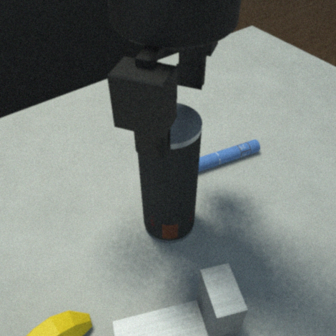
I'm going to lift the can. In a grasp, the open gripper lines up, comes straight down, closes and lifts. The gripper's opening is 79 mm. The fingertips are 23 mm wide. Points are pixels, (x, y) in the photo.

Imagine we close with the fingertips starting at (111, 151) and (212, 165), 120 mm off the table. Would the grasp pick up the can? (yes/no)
no
